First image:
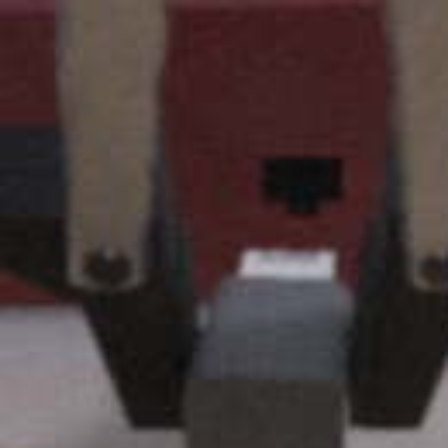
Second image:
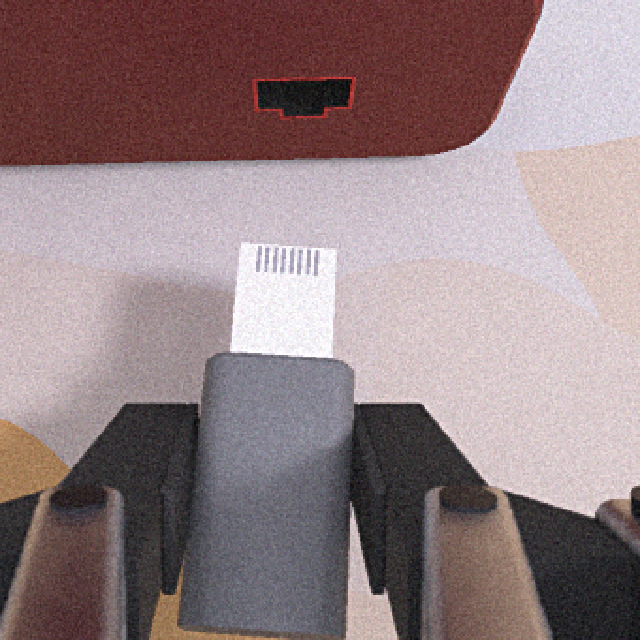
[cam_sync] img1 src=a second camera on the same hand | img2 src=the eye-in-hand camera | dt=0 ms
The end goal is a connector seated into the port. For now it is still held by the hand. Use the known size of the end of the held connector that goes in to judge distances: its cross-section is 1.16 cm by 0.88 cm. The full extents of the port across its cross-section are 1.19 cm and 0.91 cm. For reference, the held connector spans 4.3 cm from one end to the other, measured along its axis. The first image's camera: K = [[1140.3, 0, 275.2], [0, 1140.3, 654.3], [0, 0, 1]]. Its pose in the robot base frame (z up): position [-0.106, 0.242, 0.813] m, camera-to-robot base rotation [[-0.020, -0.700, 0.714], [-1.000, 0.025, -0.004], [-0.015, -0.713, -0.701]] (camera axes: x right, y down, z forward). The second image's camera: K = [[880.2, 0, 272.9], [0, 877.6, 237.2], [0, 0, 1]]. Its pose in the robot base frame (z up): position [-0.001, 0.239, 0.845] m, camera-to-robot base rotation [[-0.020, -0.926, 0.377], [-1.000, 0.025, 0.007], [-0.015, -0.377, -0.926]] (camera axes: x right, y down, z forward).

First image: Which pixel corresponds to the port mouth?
[302, 179]
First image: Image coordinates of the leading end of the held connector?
[289, 276]
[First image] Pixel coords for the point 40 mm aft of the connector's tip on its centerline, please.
[266, 414]
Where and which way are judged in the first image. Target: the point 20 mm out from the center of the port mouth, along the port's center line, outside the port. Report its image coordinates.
[308, 240]
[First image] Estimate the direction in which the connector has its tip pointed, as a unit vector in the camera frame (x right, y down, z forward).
[0.07, -0.63, 0.78]
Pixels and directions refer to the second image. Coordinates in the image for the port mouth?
[303, 94]
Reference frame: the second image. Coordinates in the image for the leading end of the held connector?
[288, 256]
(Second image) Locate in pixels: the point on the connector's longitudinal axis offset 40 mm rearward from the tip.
[264, 600]
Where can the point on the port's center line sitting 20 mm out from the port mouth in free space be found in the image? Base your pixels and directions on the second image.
[309, 237]
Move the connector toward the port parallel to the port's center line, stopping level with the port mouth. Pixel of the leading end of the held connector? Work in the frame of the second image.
[284, 112]
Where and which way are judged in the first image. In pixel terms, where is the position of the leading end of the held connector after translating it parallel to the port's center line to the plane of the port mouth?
[285, 211]
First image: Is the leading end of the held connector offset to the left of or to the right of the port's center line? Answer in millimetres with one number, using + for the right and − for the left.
-2.9
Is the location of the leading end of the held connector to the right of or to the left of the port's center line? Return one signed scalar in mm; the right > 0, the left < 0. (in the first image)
-2.9
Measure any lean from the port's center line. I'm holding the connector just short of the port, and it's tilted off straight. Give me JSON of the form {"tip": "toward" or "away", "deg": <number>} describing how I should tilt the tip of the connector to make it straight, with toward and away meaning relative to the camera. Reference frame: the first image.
{"tip": "toward", "deg": 6}
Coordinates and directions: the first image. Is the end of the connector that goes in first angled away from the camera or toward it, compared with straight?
away
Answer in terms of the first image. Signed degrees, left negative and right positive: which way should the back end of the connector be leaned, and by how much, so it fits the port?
+5°
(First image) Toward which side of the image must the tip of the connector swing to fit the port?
Left
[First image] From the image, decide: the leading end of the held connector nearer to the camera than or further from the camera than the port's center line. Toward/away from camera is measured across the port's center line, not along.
Further
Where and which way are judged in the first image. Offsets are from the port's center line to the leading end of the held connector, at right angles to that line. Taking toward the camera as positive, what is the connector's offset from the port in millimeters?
-4.4 mm
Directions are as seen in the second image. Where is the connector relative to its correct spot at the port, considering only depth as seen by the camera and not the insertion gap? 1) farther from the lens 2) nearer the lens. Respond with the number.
1
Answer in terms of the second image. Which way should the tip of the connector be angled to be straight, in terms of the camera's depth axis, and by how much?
Toward the camera, 6°
